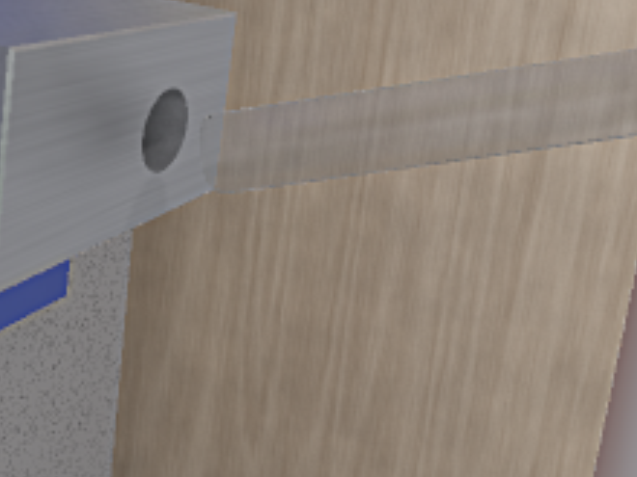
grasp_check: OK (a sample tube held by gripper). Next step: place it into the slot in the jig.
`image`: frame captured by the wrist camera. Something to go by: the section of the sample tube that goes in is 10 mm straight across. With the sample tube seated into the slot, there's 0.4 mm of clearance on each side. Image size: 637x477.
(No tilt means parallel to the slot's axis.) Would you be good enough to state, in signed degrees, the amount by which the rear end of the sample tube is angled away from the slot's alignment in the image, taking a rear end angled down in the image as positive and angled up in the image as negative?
-22°
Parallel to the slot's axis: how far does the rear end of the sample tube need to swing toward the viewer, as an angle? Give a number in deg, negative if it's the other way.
+7
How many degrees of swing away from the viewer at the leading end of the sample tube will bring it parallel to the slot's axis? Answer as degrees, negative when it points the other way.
+7
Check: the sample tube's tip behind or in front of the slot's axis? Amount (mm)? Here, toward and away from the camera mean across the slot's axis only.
0.5 mm in front
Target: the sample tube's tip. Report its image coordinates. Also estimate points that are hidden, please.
[211, 154]
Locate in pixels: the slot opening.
[165, 130]
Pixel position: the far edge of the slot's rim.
[185, 135]
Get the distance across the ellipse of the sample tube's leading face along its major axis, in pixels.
73
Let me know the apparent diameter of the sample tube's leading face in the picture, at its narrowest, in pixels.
22
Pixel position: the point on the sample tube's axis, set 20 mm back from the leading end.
[371, 131]
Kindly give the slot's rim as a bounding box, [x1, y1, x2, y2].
[142, 87, 187, 172]
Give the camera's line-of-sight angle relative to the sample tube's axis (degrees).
73
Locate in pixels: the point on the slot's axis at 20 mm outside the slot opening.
[312, 166]
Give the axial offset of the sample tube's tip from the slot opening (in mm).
7.2
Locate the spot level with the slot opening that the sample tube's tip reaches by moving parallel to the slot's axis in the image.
[160, 141]
